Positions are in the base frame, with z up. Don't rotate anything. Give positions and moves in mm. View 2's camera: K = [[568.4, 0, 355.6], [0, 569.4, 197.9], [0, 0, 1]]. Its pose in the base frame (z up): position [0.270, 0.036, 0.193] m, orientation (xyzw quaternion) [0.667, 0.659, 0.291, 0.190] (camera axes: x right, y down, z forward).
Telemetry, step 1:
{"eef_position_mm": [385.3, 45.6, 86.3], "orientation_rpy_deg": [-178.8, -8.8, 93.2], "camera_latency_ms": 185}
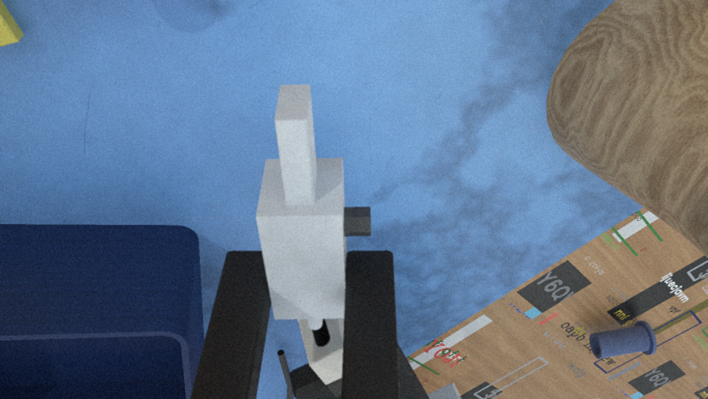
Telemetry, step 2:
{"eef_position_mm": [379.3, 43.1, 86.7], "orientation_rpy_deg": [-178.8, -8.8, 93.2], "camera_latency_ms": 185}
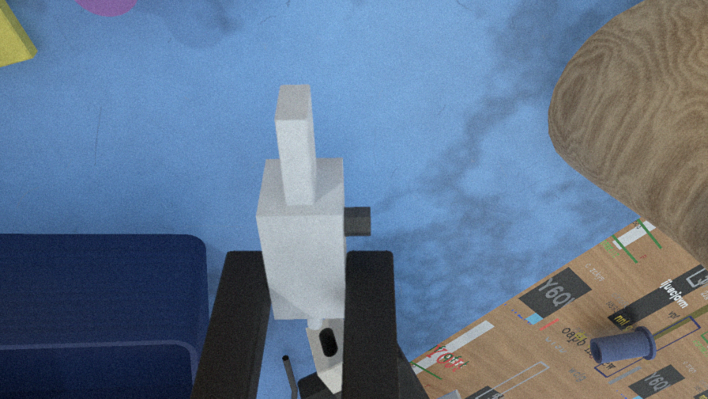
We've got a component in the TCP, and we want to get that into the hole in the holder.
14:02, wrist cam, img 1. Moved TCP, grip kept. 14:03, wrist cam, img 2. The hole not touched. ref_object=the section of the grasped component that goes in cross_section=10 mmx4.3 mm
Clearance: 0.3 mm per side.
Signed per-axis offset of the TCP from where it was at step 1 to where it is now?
[-6.0, -2.5, 0.4]
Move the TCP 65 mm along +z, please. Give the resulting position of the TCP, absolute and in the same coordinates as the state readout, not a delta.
[379.3, 43.1, 151.7]
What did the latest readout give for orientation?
[-178.8, -8.8, 93.2]
